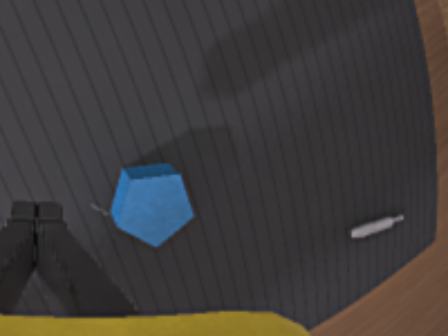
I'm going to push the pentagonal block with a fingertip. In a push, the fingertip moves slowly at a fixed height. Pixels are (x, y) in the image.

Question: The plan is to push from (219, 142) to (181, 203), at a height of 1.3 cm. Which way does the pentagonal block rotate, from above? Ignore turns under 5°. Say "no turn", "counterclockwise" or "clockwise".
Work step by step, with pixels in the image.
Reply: In the image, it goes mostly down.
The center of mass is at (151, 202).
The push's line passes right of the center of mass.
Pushing down, right of the center of mass, turns it clockwise.
Answer: clockwise
